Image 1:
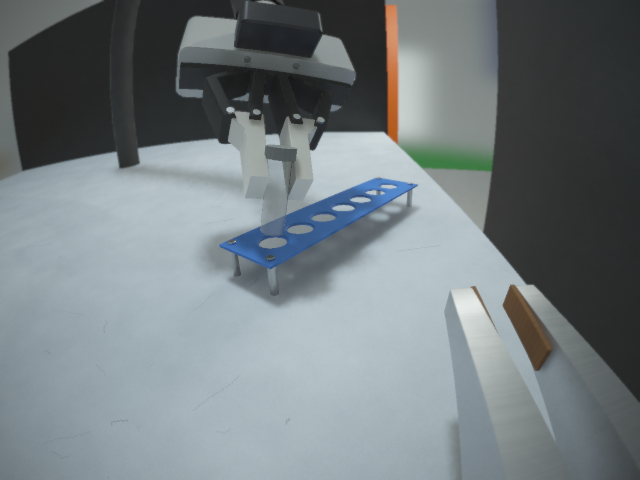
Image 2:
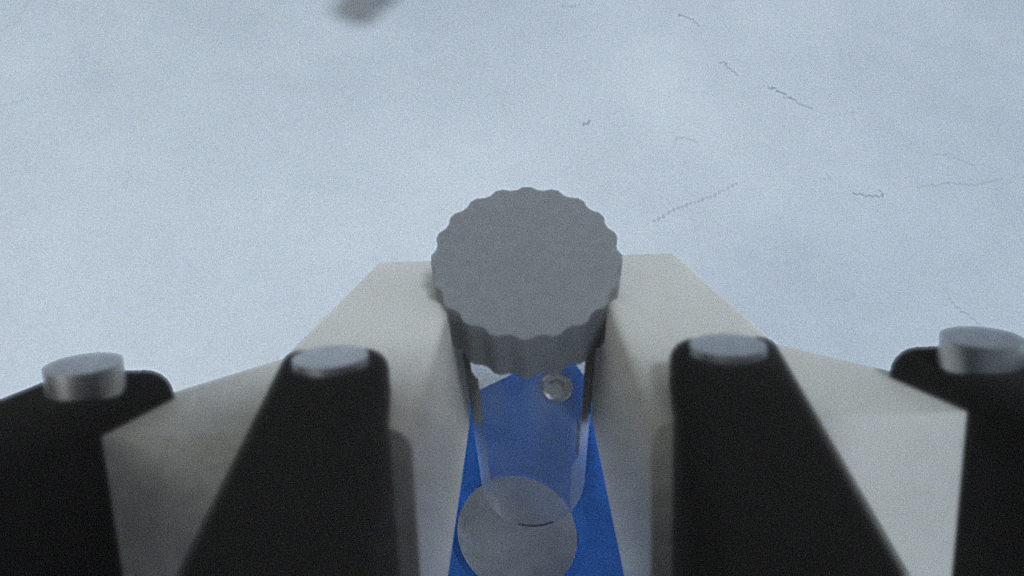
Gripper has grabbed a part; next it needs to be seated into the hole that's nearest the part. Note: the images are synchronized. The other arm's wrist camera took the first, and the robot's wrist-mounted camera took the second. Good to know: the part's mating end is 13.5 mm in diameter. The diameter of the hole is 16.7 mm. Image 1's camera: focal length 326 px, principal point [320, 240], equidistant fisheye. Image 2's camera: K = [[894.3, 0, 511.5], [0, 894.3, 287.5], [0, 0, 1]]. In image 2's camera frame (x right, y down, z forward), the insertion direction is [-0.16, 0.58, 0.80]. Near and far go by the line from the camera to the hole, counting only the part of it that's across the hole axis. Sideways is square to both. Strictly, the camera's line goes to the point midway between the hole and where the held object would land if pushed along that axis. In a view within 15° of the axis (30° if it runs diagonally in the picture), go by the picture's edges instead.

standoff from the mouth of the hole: 7.0 mm
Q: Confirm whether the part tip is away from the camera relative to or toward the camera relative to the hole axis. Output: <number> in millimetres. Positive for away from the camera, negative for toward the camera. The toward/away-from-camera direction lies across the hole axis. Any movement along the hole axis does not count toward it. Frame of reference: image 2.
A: 4.0
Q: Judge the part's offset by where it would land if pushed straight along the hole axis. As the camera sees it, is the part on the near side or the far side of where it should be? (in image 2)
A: the far side
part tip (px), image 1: [271, 232]
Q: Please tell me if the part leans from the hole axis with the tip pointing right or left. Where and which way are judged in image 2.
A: right
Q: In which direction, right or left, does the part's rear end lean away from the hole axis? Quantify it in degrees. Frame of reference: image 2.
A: left, 10°
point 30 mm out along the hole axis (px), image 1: [268, 191]
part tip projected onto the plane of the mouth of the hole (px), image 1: [273, 244]
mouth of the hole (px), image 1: [272, 241]
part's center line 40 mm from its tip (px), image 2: [527, 310]
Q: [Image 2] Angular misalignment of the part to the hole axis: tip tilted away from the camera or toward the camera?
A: away
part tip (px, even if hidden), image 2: [532, 480]
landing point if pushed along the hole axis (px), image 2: [524, 500]
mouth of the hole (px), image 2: [519, 528]
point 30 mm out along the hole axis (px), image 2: [564, 428]
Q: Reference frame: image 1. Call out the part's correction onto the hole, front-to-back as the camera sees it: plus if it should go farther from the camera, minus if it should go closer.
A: +4.1 mm
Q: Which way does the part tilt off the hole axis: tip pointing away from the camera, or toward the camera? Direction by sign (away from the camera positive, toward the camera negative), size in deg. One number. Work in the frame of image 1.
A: -2
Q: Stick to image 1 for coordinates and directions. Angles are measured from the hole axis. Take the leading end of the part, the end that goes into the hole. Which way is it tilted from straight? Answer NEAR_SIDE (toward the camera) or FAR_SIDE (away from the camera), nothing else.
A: NEAR_SIDE
